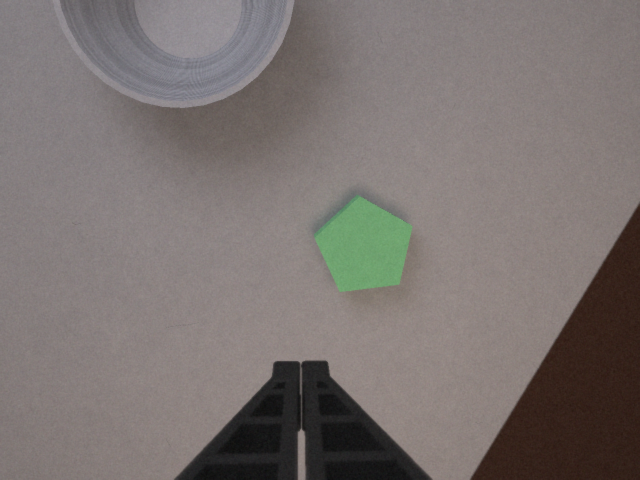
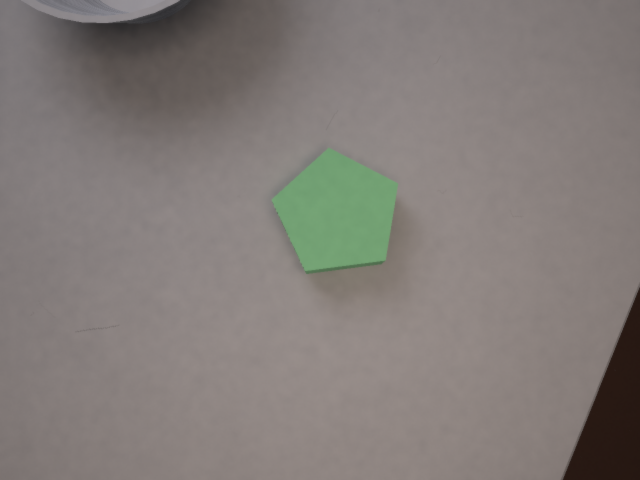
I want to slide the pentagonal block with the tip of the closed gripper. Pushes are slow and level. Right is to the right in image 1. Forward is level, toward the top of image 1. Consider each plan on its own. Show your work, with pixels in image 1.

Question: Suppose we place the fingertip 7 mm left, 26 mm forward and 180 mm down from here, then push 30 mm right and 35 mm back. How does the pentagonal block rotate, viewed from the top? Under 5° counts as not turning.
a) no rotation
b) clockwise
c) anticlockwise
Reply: Center of mass: [363, 245]
Path: [289, 222] to [337, 275]
Looking along the push, its line passes 25 mm right of the center of mass.
Pushing on the right turns it counterclockwise.
Answer: c

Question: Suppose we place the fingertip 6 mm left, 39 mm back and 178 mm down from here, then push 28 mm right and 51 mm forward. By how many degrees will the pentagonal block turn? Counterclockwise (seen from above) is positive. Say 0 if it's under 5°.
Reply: Center of mass: [363, 245]
Path: [291, 322] to [336, 244]
Looking along the push, its line passes 16 mm left of the center of mass.
Pushing on the left turns it clockwise.
Answer: -25

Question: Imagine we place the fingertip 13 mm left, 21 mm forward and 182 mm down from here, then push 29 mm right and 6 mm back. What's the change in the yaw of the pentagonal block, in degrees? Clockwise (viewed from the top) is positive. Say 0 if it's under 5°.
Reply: Center of mass: [363, 245]
Path: [279, 229] to [326, 237]
The line of the push goes through the center of mass.
That leaves almost no lever to turn it.
Answer: 0

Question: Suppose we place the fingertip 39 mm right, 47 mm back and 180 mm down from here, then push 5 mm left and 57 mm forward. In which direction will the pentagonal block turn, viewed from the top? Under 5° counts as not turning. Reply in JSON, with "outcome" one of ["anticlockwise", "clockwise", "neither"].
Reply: Center of mass: [363, 245]
Path: [360, 333] to [353, 247]
Looking along the push, its line passes 7 mm left of the center of mass.
Pushing on the left turns it clockwise.
Answer: {"outcome": "clockwise"}

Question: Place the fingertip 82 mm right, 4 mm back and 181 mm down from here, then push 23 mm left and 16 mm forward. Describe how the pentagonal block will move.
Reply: Center of mass: [363, 245]
Path: [428, 267] to [393, 242]
Looking along the push, its line passes 12 mm right of the center of mass.
Pushing on the right turns it counterclockwise.
Answer: It slides, and turns counterclockwise by about 15° (seen from above).
